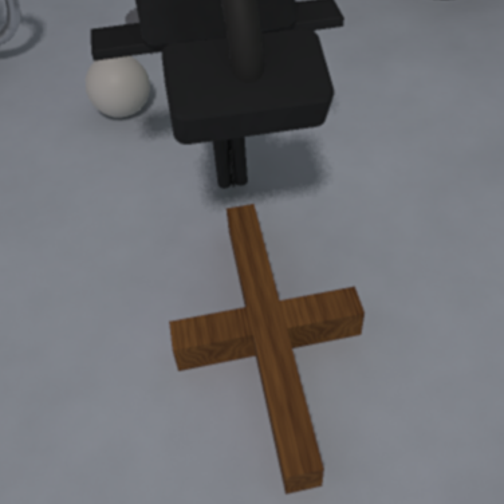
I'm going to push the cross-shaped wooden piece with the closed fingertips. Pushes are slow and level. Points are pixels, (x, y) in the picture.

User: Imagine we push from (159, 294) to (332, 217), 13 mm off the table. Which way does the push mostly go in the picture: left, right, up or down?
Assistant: right

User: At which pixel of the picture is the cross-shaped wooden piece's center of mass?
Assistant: (267, 328)

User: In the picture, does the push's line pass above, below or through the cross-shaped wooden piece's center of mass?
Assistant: Above it

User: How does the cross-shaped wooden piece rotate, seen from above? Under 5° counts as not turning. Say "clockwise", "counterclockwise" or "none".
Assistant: clockwise
